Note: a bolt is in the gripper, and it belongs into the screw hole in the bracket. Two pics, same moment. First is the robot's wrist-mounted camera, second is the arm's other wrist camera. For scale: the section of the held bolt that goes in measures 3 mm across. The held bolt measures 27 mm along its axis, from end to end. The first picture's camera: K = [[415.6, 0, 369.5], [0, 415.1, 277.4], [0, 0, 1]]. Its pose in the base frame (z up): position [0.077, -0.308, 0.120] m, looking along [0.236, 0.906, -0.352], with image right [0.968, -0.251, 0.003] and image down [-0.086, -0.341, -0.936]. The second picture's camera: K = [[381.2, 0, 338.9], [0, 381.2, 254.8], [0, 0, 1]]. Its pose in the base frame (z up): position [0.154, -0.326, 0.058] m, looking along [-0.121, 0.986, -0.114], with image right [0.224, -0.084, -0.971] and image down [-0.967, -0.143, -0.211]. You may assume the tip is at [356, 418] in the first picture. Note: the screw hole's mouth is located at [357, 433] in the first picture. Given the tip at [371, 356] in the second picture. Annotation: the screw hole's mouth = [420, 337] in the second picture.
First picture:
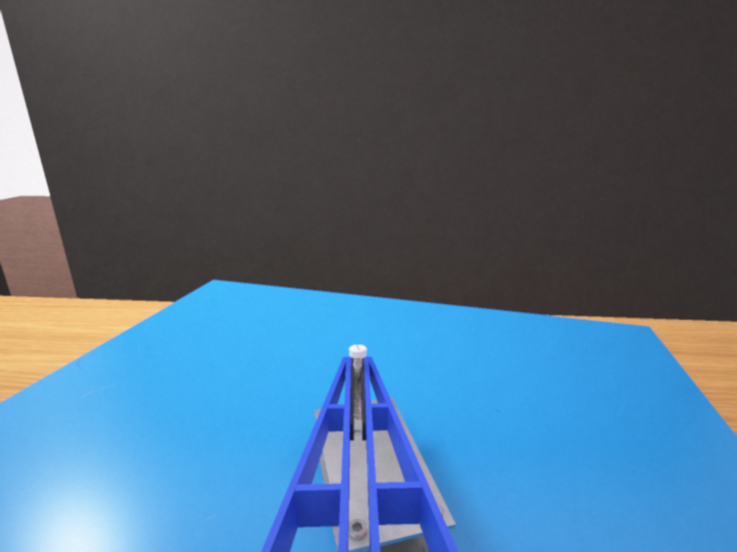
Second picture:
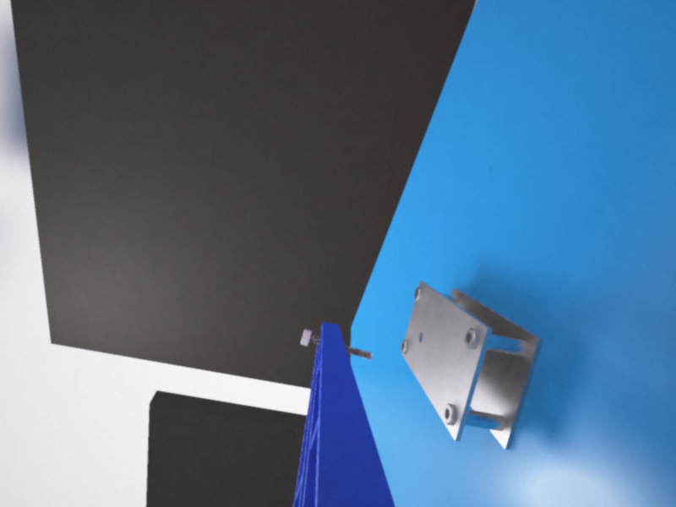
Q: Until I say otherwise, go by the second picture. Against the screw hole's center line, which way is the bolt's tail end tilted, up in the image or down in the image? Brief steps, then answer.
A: Tip at [371, 356]
20 mm back along its center line: [319, 341]
If it were straight, that would be at [319, 346]
The difference has a component of 4.9 px up in the image
At about 2.77 px/mm, that's 4.9 / 2.77 = 1.8 mm
Its tail end leans asin(1.8 / 20) = 5° that way, so its tip points down in the image
=> Up
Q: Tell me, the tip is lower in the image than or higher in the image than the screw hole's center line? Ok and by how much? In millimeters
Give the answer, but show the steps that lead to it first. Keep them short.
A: Tip at [371, 356], screw hole at [420, 337]
Gap along the axis ≈ 24.8 mm
Pushed straight in, it lands at [433, 368]
Its miss has a component of 27.9 px down in the image
Scale that way ≈ 2.51 px/mm
Offset = 27.9 / 2.51 = 11.1 mm
=> Lower, 11.1 mm
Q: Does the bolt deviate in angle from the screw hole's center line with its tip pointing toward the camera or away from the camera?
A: Toward
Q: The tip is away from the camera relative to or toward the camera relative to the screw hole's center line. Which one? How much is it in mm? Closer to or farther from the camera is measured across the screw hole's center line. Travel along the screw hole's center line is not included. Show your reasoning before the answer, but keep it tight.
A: The second picture: tip at [371, 356], screw hole at [420, 337]
The first picture: tip at [356, 418], screw hole at [357, 433]
Let g be the gap along the axis, d the offset away from the second picture's camera, and s the offset downward in the second picture
s ≈ 11.1 mm
In the second picture it looks 16.8 mm out along the axis: 0.94 g + 0.35 d - 0.01 s = 16.8
In the first picture it looks -0.3 mm across the axis (right is positive): -0.52 d - 0.85 s = -0.3
Solving: g = 24.5 mm, d = -17.6 mm
=> Toward, 17.6 mm
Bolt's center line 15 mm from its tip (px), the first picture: [357, 379]
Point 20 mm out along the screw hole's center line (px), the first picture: [357, 393]
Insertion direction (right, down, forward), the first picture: [0.00, 0.94, 0.35]
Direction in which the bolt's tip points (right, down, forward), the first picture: [-0.02, 0.97, 0.23]
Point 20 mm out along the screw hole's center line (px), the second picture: [376, 328]
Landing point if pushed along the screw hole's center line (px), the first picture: [357, 472]
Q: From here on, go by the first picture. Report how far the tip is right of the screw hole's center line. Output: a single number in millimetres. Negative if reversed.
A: -0.3
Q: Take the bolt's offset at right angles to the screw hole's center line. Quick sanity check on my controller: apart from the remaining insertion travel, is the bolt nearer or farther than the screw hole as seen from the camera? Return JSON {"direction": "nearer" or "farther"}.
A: {"direction": "nearer"}
